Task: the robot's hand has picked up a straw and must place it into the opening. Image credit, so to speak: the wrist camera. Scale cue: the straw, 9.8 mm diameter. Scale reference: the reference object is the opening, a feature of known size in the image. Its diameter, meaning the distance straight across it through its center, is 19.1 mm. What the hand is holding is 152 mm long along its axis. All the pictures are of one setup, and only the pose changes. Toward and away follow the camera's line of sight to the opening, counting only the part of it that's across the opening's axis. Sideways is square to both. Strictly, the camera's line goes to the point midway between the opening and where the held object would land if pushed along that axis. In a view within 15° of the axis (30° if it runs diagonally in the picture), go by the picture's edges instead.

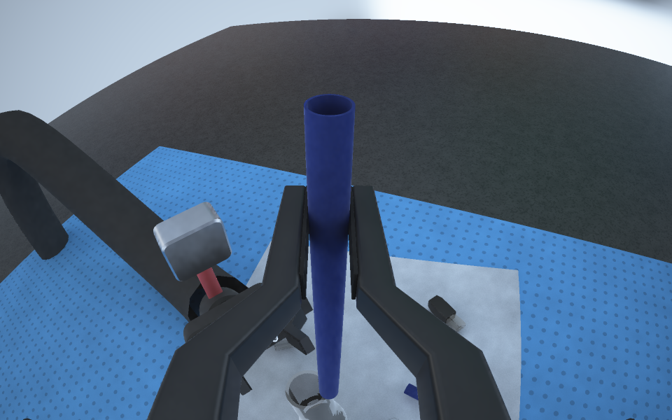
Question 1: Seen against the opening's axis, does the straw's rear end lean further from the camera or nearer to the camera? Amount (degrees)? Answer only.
5.7° nearer
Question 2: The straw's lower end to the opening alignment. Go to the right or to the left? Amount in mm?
10 mm left
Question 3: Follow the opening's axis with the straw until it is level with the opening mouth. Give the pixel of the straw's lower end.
x=329, y=392

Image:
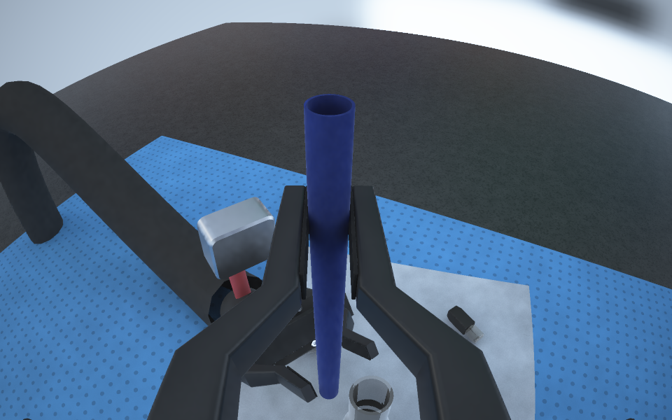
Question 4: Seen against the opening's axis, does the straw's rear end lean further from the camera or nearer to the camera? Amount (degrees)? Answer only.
3.8° nearer
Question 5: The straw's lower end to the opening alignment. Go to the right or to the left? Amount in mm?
22 mm right
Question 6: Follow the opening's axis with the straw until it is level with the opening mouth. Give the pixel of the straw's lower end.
x=329, y=392

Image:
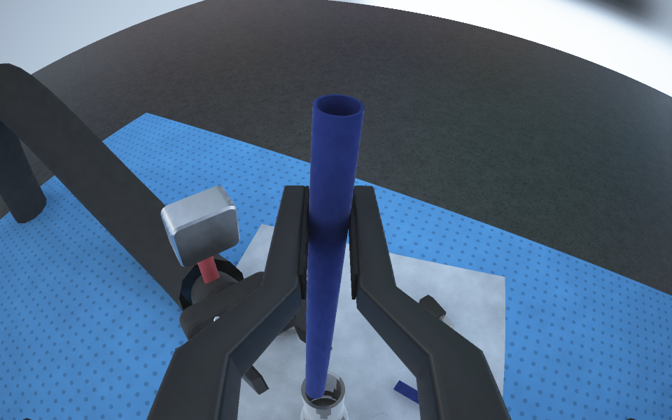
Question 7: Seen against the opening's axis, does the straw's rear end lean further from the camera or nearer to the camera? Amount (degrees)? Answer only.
0.3° nearer
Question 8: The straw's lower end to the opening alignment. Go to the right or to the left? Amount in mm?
4 mm right
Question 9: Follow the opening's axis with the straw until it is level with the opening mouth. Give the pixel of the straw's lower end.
x=315, y=392

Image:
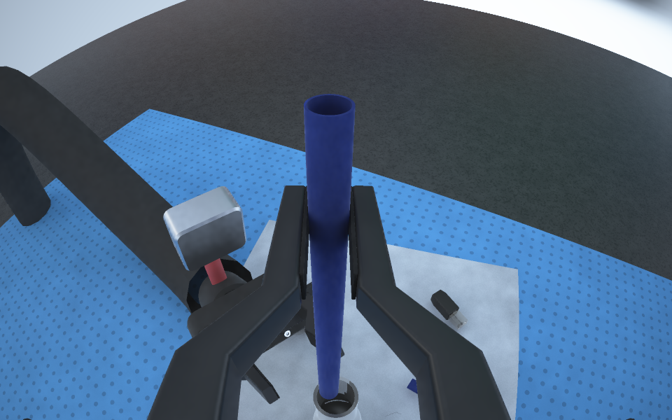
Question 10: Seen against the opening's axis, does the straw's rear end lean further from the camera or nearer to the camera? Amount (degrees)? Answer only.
1.6° further
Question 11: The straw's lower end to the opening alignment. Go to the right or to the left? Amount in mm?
3 mm right
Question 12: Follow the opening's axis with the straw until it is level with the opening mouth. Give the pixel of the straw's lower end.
x=328, y=390

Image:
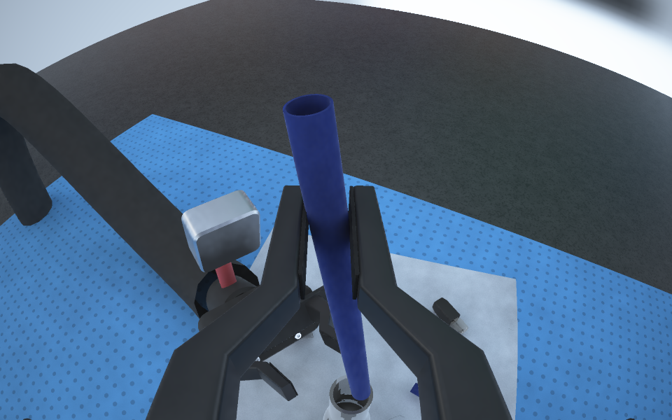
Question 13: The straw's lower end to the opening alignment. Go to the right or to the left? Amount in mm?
5 mm left
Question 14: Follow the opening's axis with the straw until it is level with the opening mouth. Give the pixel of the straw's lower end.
x=360, y=395

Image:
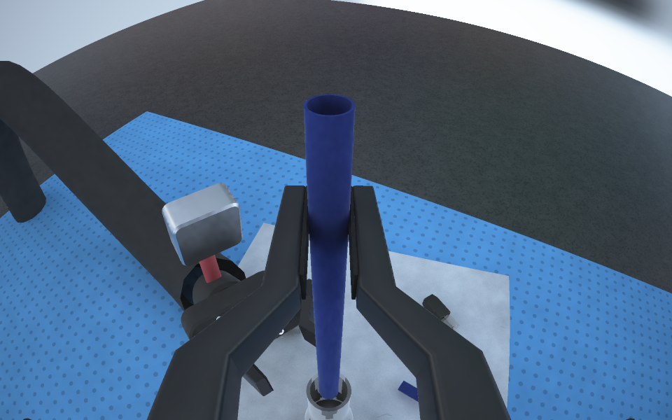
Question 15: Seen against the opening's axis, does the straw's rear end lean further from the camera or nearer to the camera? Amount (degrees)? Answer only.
0.0°
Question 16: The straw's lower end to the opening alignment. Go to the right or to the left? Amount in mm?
0 mm
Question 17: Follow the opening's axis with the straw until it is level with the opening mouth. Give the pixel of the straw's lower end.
x=328, y=390

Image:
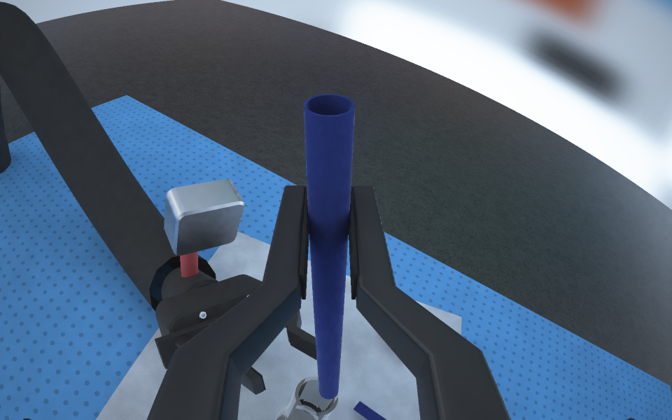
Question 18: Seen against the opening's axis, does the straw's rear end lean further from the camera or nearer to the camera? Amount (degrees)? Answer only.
10.4° nearer
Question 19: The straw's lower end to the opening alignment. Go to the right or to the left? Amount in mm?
4 mm left
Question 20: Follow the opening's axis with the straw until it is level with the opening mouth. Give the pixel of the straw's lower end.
x=325, y=395

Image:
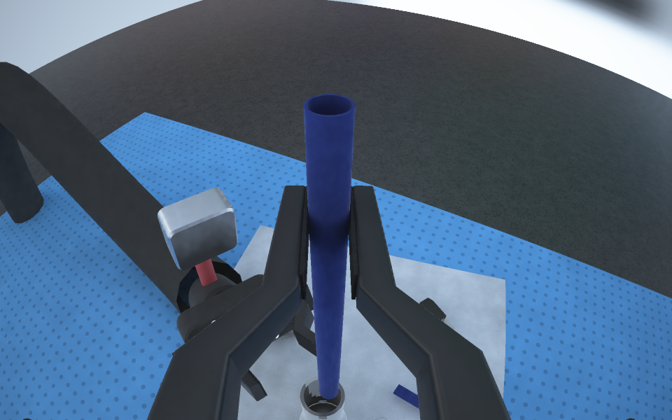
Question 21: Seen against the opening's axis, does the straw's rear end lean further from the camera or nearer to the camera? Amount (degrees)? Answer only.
0.0°
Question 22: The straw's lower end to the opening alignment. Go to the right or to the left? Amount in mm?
3 mm left
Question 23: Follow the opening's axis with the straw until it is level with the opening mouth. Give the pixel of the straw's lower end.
x=328, y=392
